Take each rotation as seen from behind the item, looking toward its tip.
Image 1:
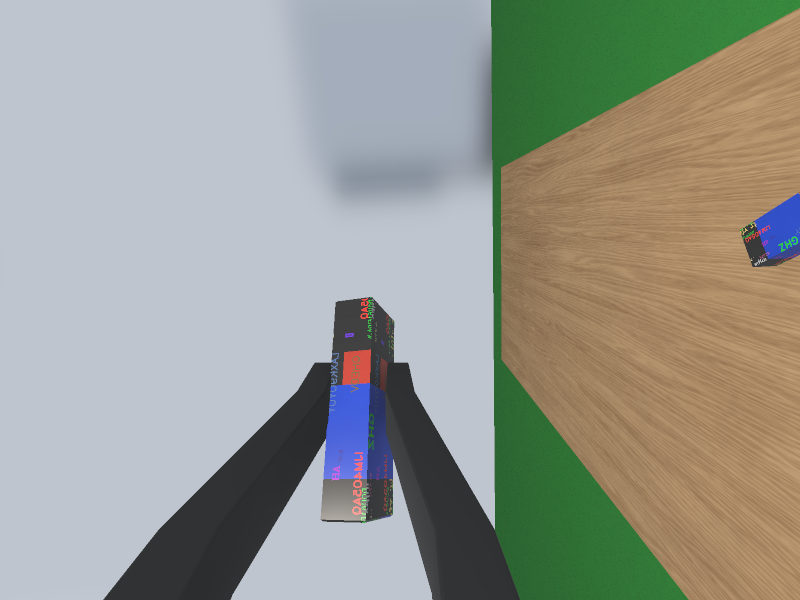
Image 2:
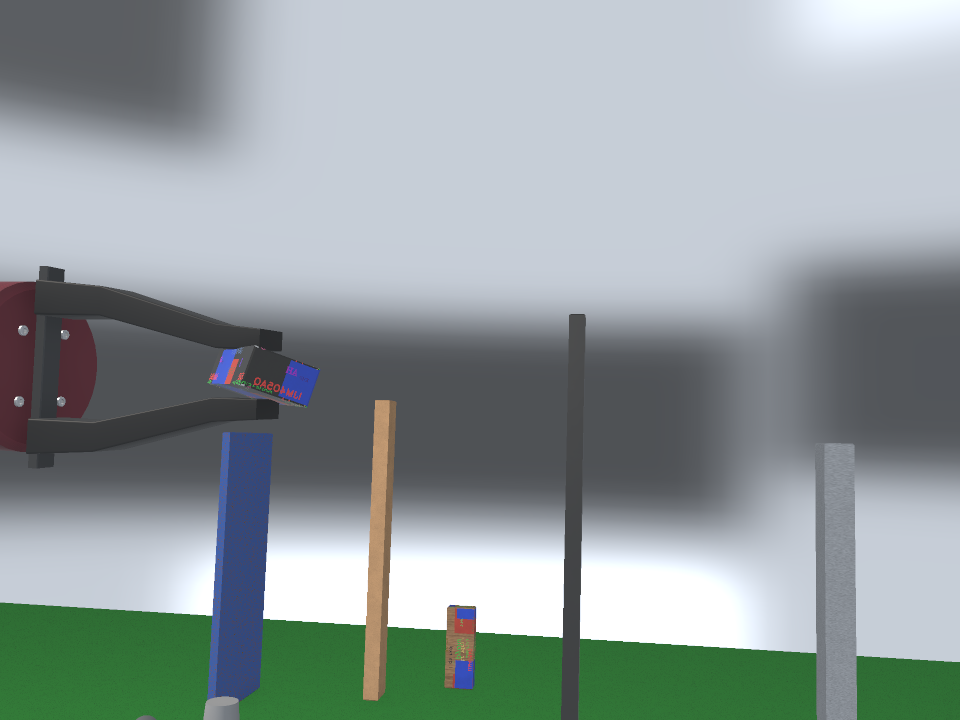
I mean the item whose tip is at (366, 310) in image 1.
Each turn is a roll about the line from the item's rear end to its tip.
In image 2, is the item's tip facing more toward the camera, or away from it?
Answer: Toward
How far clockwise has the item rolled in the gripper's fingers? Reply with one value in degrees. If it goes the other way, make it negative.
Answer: -17.2
